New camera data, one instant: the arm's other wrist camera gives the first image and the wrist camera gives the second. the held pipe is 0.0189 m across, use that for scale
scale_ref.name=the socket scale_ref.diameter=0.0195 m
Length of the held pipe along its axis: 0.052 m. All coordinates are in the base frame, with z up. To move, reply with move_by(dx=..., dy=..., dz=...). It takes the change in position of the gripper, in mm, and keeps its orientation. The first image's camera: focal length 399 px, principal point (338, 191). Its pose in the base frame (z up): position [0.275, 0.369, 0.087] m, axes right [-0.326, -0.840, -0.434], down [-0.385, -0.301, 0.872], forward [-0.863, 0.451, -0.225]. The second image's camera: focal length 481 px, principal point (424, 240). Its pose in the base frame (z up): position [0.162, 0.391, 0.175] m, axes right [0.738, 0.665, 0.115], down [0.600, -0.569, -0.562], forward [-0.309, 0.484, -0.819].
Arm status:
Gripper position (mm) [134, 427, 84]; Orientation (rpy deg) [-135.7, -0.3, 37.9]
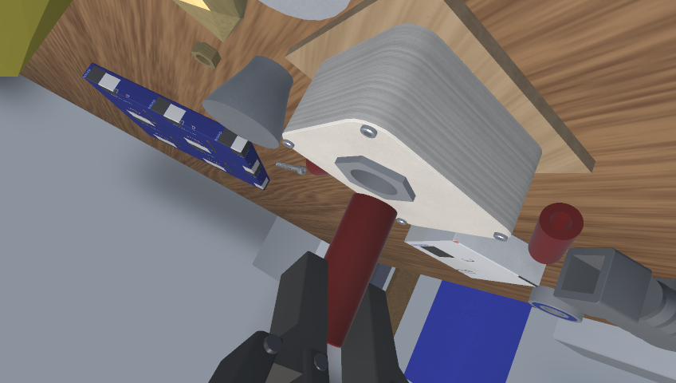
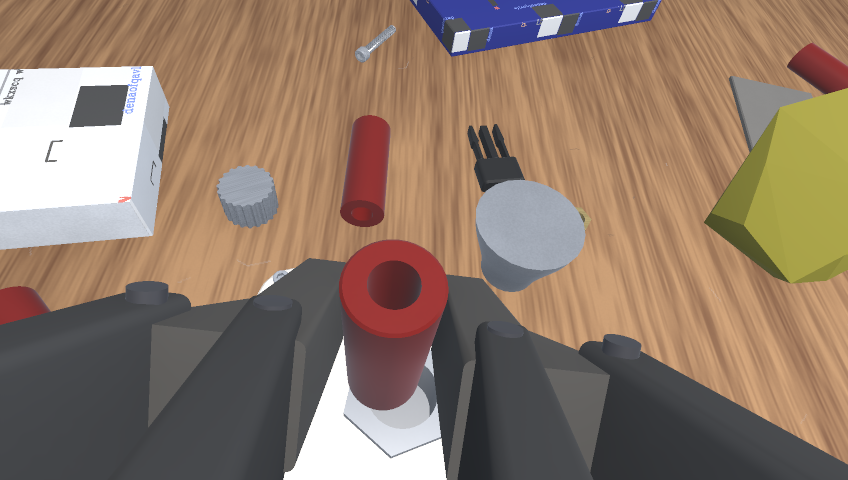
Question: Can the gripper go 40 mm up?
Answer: move_by(dx=0, dy=0, dz=40)
